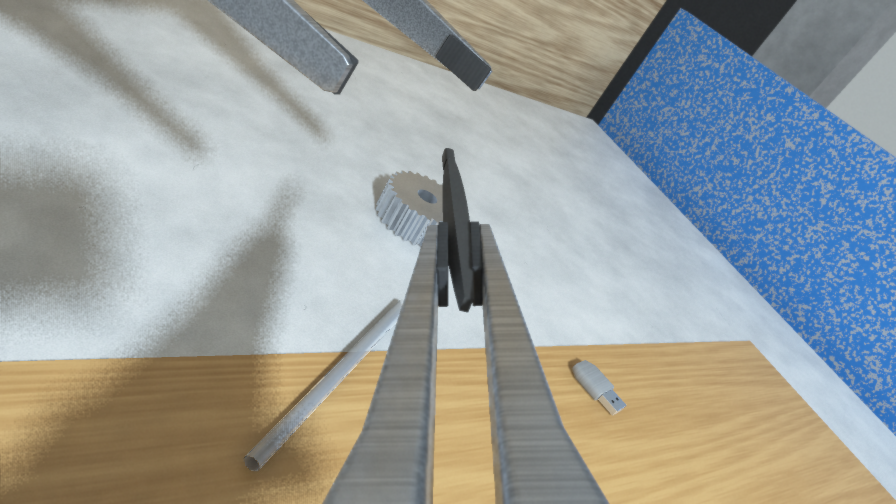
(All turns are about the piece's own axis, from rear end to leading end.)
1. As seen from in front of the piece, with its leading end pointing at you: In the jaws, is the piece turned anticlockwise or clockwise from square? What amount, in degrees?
19 degrees anticlockwise

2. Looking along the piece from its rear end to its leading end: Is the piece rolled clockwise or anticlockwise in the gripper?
clockwise

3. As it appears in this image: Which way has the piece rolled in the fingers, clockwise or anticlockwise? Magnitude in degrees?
19 degrees clockwise
